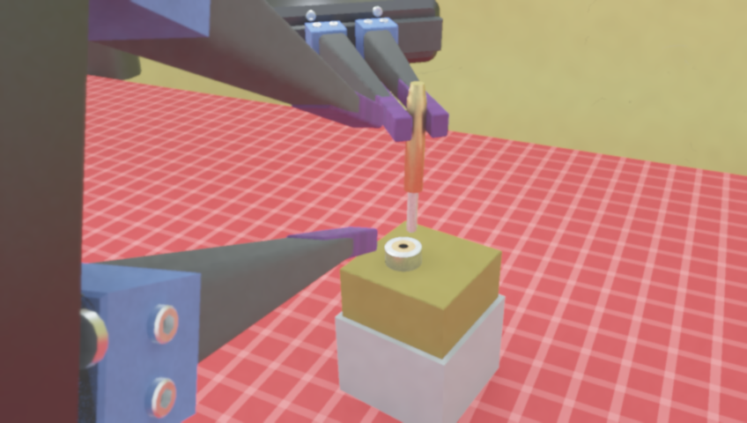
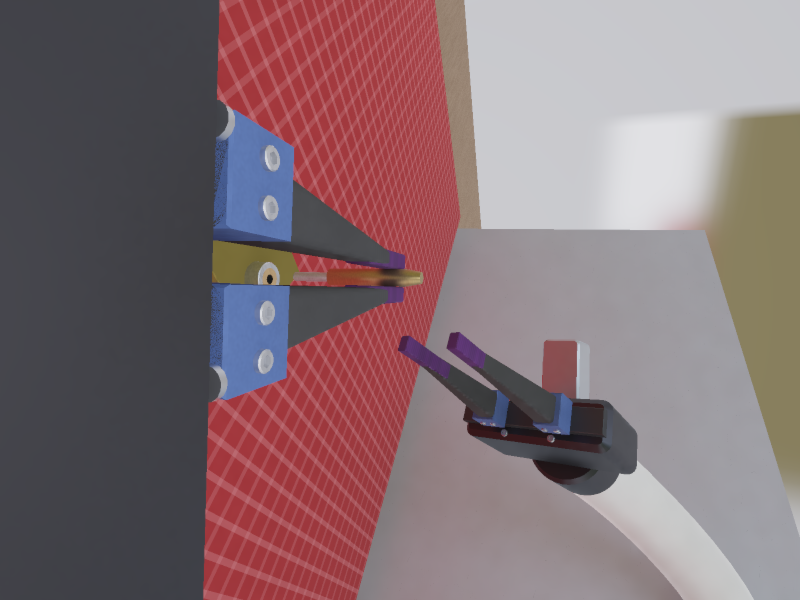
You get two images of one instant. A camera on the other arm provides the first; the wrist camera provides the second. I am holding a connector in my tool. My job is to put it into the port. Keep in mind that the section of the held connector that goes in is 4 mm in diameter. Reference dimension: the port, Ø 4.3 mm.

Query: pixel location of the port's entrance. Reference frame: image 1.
[403, 246]
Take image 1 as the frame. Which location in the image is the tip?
[411, 230]
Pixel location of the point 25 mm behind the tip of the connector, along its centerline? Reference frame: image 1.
[413, 172]
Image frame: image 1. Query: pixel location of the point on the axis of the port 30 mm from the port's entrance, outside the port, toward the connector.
[403, 178]
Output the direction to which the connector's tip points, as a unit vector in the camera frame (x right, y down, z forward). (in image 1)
[-0.01, 0.89, 0.46]
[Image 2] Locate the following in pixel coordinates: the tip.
[294, 276]
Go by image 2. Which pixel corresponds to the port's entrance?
[269, 279]
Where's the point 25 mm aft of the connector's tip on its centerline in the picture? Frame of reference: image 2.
[345, 277]
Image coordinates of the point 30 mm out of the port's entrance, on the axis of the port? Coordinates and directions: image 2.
[330, 282]
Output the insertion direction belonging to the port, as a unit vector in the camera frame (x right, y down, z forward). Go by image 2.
[-0.94, -0.06, 0.32]
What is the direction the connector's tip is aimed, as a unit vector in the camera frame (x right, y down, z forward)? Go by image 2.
[-0.94, -0.03, 0.33]
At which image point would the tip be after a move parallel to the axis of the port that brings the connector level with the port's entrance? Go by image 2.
[276, 275]
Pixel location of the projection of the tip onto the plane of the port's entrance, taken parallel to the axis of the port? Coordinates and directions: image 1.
[411, 251]
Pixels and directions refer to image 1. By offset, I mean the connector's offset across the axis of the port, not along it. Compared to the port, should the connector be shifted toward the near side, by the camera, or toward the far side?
Toward the far side, 4.1 mm.
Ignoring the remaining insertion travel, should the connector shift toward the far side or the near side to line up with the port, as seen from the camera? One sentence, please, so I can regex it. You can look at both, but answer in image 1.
It should shift toward the far side.
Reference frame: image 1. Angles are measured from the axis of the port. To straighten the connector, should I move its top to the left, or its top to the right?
Top to the left
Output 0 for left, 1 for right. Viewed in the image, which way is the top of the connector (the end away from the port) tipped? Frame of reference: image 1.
1
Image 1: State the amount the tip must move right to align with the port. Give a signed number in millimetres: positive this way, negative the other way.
-3.2
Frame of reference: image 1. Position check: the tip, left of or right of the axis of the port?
Right
